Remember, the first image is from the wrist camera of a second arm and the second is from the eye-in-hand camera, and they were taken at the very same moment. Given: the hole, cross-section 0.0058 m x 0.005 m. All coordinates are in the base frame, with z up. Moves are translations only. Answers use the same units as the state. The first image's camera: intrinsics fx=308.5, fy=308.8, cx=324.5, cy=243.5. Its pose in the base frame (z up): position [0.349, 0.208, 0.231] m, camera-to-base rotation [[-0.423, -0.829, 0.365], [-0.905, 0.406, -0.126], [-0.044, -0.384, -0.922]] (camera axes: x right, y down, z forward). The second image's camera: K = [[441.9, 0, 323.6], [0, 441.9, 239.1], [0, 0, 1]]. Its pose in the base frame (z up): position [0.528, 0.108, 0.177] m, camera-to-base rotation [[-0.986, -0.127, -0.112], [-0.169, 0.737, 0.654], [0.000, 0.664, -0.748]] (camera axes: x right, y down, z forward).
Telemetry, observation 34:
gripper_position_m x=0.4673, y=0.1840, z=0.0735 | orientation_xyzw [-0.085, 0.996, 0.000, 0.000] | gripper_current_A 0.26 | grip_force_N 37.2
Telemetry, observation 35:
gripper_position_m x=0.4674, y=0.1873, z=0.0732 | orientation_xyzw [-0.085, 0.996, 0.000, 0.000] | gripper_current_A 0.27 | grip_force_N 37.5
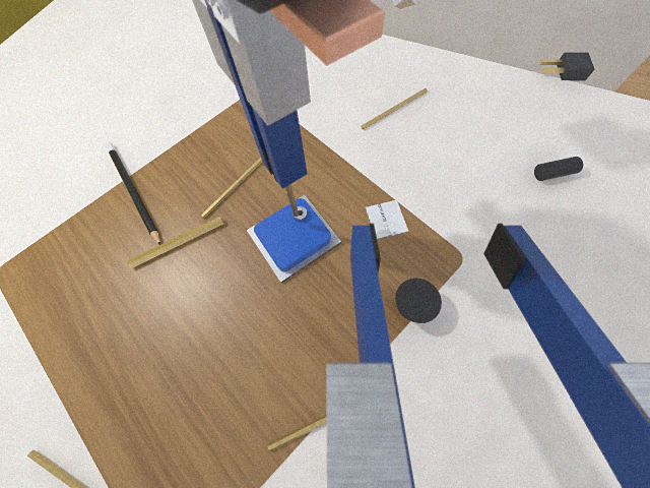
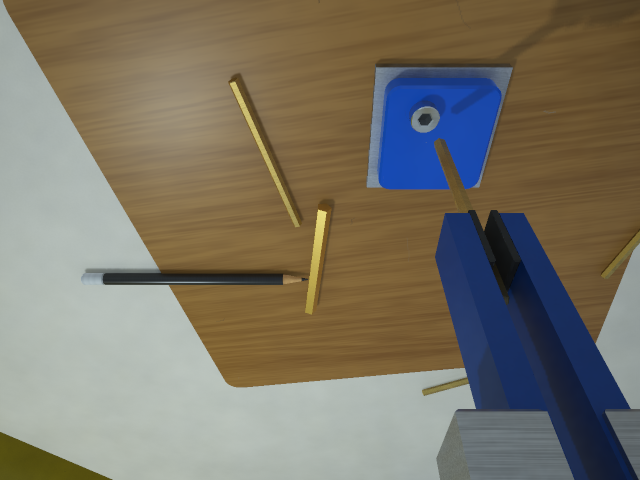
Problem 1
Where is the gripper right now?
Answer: x=0.4674, y=0.1873, z=0.0732
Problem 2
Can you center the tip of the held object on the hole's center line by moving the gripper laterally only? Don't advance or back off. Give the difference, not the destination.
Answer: x=0.0056, y=-0.0043, z=0.0000
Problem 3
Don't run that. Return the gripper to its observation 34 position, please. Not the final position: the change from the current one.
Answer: x=-0.0001, y=-0.0033, z=0.0003
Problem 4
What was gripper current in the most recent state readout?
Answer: 0.27 A
